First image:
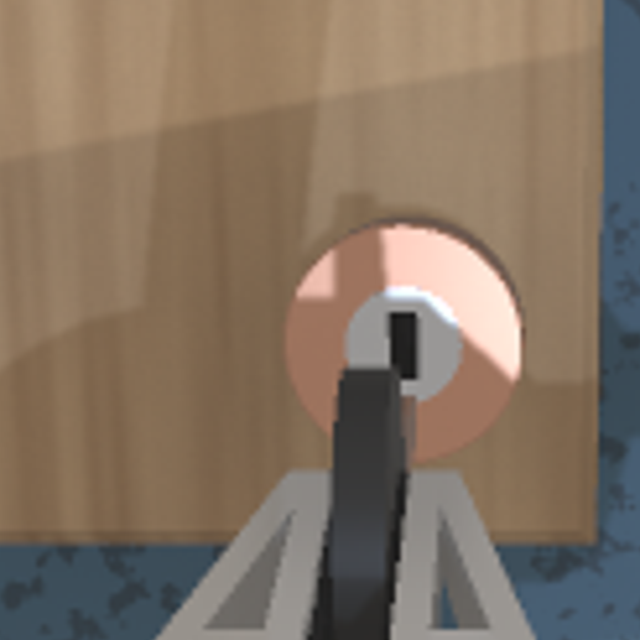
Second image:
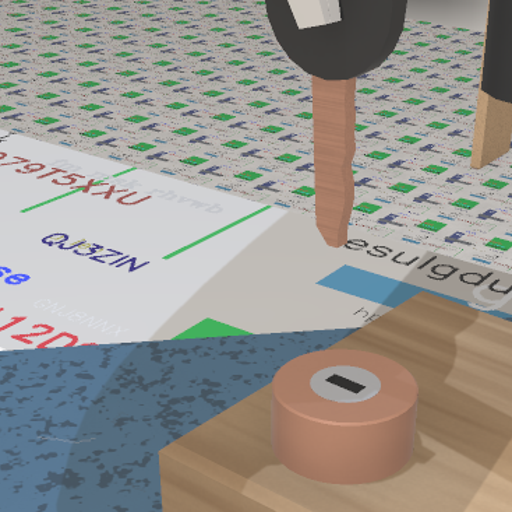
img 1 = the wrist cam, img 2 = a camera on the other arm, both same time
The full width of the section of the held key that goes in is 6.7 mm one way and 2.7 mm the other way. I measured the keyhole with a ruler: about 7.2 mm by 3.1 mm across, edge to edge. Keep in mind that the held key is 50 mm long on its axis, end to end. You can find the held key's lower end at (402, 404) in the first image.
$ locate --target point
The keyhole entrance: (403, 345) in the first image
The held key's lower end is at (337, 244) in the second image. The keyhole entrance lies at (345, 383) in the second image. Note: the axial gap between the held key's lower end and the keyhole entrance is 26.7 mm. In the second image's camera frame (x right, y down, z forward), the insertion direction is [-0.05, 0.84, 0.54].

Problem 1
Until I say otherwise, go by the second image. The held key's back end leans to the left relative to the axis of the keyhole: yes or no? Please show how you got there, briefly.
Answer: Tip at (337, 244)
30 mm back along its center line: (334, 54)
If it were straight, that would be at (344, 56)
The difference has a component of 11.0 px to the left
At about 6.69 px/mm, that's 11.0 / 6.69 = 1.6 mm
Its back end leans asin(1.6 / 30) = 3° that way, so its tip points to the right
Answer: Yes
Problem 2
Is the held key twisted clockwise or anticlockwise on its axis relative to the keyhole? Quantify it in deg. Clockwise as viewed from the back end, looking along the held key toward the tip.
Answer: 0 degrees
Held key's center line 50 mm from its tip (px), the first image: (359, 577)
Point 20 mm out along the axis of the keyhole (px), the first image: (390, 374)
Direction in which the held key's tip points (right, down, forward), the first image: [0.00, -0.31, 0.95]
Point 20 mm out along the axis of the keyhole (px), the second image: (350, 281)
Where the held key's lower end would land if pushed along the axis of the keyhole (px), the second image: (331, 383)
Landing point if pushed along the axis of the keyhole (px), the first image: (417, 363)
